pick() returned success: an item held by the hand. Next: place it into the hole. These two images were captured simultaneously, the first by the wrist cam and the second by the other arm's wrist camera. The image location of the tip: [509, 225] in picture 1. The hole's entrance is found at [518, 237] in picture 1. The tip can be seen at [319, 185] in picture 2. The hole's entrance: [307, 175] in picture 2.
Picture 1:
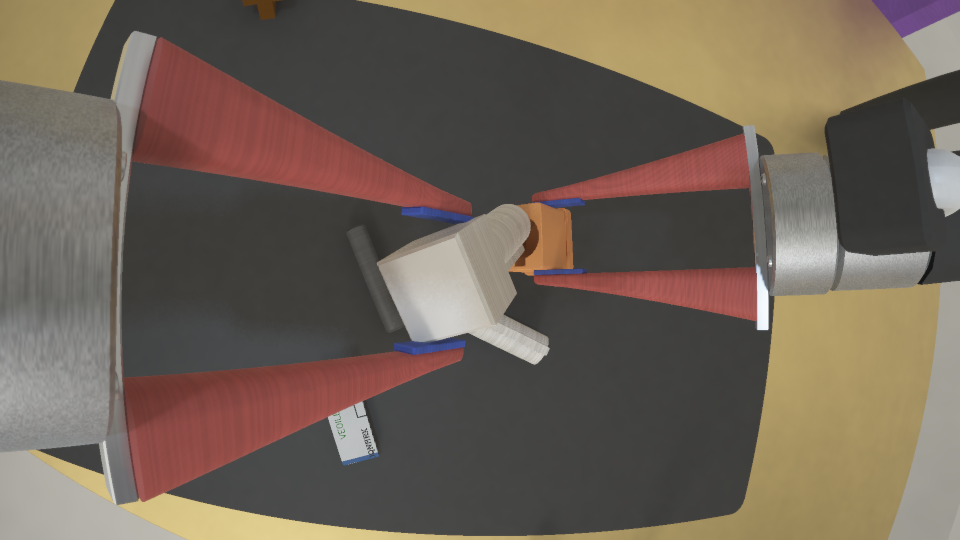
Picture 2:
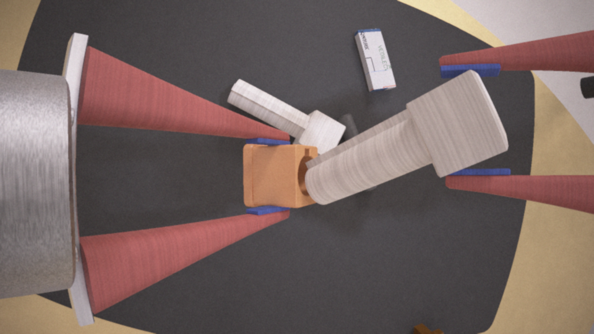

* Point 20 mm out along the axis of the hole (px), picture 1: [497, 233]
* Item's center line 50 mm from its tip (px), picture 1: [478, 253]
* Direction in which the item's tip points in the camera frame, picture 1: [0.30, -0.31, 0.90]
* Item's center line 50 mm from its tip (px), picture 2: [399, 149]
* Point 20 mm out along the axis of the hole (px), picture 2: [342, 175]
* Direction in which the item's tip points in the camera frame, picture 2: [-0.65, 0.35, 0.67]
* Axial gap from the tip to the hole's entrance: 6 mm
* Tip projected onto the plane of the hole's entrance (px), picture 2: [309, 185]
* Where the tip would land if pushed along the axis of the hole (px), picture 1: [515, 226]

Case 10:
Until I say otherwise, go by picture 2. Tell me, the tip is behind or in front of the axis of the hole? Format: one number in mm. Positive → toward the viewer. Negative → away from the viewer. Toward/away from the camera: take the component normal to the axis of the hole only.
-2

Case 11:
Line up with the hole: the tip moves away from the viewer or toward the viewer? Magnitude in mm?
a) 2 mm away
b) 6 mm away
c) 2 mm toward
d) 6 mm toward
c

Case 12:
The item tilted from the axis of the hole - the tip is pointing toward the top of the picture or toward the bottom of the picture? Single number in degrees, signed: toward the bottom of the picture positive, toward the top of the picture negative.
19

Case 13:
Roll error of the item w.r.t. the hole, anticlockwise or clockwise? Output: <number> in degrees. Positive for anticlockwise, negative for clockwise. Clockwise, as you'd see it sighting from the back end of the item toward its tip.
12

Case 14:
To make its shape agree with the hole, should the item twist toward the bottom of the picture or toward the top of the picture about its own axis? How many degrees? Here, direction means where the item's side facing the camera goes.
Up, 12 degrees

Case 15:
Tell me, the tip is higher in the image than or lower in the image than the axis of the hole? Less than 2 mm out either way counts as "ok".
Lower

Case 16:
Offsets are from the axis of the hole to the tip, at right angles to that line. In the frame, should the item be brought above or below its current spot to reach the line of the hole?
Above

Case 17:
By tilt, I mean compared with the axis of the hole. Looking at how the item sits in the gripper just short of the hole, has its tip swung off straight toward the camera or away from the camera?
Its tip has swung 17° away from the camera.
